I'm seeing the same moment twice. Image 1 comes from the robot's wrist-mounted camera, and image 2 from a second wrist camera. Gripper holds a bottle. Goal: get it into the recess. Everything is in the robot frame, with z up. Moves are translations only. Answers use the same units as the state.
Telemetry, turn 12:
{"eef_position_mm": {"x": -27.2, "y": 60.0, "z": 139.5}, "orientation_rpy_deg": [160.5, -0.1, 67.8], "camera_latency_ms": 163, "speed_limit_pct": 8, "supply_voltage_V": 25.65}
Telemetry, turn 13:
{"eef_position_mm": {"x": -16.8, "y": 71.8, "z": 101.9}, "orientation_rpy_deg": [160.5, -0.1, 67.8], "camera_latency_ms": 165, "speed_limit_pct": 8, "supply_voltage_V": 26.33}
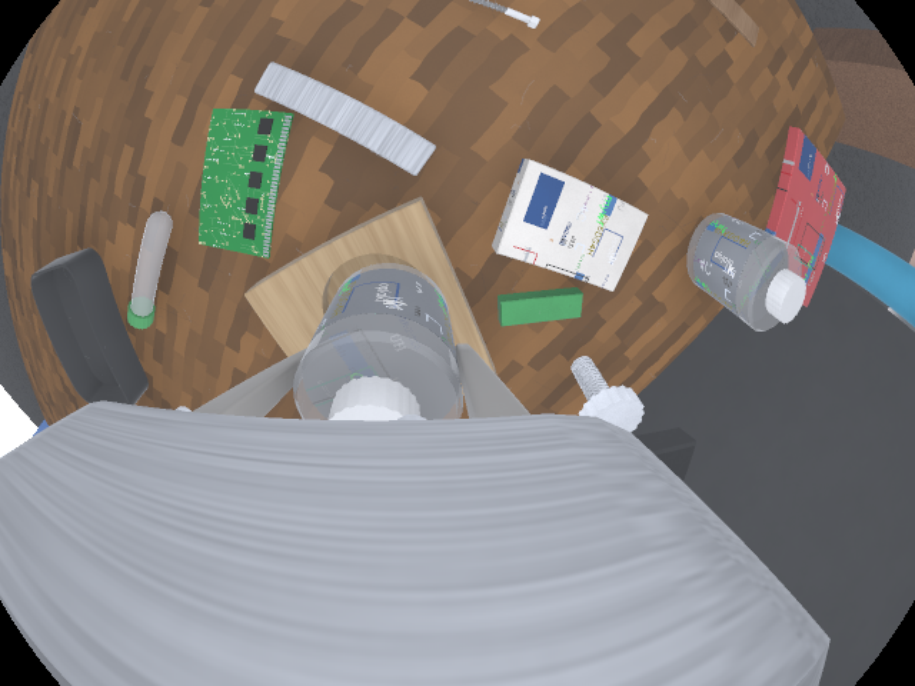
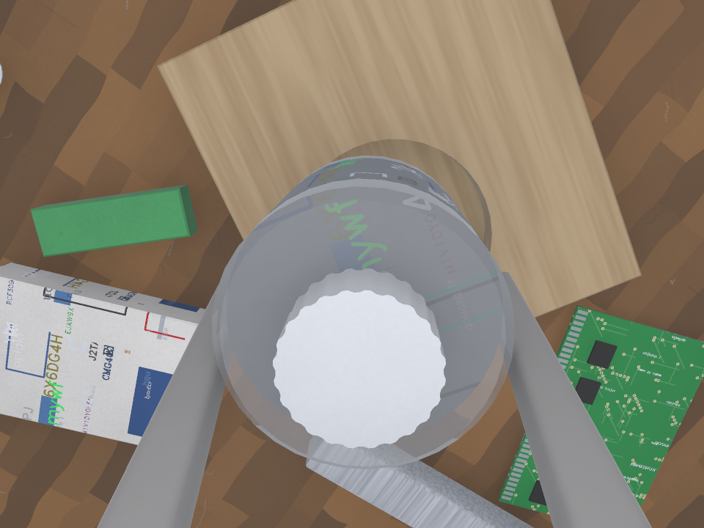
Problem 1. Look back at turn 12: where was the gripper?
{"x": -27.2, "y": 60.0, "z": 139.5}

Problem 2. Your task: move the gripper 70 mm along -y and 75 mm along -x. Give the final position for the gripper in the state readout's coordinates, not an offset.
{"x": -91.8, "y": 1.8, "z": 101.9}

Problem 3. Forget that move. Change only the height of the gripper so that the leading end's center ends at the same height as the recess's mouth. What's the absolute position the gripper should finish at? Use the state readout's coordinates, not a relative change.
{"x": -16.8, "y": 71.8, "z": 90.3}

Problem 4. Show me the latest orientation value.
[160.5, -0.1, 67.8]
